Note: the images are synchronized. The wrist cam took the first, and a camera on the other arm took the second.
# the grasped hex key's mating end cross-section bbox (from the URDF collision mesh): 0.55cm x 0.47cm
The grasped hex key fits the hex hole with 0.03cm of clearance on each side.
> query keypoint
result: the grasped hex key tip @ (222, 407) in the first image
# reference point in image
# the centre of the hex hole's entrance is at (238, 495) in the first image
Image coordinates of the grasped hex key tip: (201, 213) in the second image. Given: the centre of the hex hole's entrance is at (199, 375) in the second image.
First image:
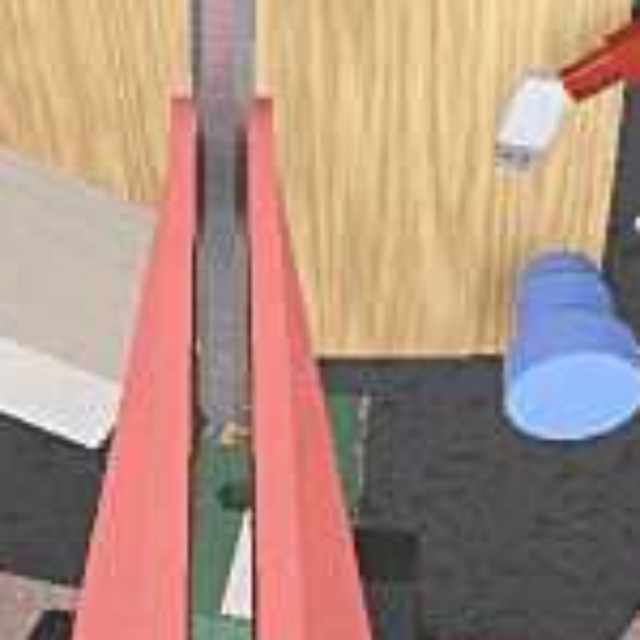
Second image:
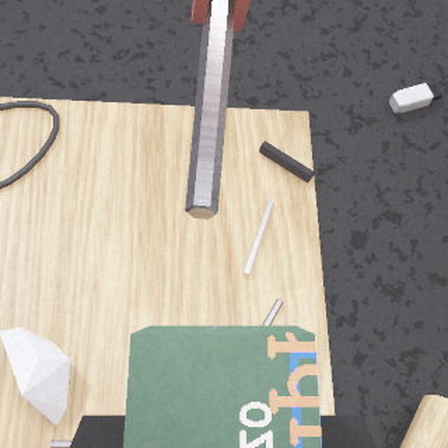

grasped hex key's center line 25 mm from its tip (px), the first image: (222, 286)
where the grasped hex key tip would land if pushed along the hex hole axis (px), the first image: (230, 534)
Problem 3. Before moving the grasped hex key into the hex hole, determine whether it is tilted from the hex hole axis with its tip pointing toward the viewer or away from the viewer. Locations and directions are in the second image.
away
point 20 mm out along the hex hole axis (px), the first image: (233, 400)
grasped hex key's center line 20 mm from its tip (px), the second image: (211, 105)
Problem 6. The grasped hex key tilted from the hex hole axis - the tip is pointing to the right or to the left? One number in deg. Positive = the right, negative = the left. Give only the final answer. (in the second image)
-4.0
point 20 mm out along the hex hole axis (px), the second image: (200, 266)
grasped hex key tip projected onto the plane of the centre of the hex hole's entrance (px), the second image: (198, 362)
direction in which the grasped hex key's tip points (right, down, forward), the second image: [-0.08, 0.98, -0.17]
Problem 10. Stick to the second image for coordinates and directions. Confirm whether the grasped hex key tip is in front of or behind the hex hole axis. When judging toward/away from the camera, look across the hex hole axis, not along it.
in front
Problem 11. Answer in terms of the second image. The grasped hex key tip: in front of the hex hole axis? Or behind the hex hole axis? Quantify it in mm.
6.6 mm in front
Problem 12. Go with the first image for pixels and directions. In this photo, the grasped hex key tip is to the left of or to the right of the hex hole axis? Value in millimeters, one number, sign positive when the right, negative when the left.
-1.3
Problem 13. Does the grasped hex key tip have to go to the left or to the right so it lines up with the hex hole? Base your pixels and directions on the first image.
right
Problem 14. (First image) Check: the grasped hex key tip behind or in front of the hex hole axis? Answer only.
in front
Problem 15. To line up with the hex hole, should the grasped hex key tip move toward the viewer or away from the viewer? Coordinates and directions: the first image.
away
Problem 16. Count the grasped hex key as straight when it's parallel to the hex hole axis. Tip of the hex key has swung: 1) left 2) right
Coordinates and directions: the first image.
1
